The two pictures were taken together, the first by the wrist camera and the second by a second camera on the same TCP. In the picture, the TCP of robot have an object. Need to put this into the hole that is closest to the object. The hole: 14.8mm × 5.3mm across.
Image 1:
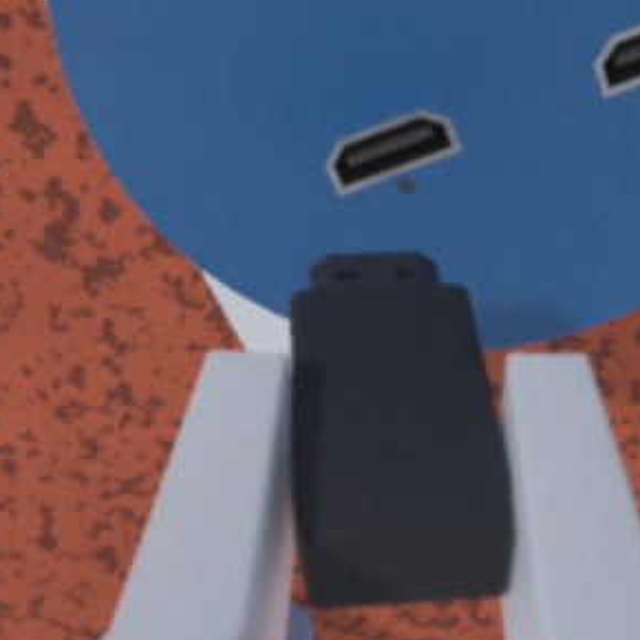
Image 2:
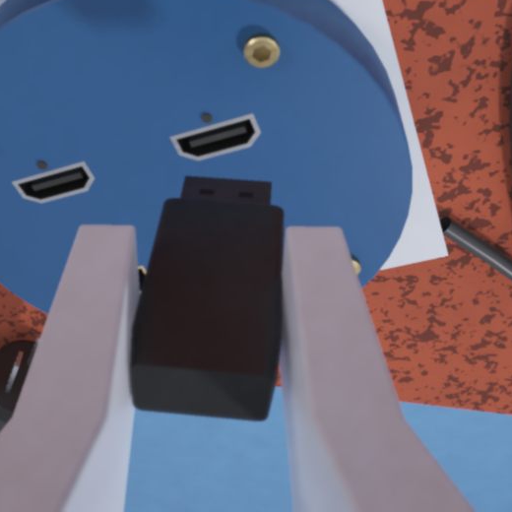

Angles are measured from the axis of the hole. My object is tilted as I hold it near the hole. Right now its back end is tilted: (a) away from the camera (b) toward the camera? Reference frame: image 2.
b
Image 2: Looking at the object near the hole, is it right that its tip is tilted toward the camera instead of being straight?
No
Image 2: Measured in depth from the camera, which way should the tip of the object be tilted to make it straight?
Toward the camera
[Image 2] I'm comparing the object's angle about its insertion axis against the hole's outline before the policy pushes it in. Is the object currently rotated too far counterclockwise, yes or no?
No.
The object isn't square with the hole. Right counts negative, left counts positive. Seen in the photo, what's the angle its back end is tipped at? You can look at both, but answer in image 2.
3°
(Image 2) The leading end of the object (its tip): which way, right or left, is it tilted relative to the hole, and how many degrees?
Right, 3°
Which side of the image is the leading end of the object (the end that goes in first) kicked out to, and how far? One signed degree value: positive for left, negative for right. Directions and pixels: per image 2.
-3°
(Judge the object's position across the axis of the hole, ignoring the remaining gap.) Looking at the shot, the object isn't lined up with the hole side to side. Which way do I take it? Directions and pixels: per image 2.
Left
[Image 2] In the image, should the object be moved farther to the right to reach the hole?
No
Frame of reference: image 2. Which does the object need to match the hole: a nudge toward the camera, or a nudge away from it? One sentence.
It needs a nudge away from the camera.
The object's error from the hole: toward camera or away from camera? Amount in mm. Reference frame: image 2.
Toward camera, 5 mm.
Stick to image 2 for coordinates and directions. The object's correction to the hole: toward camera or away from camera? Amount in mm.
Away from camera, 5 mm.
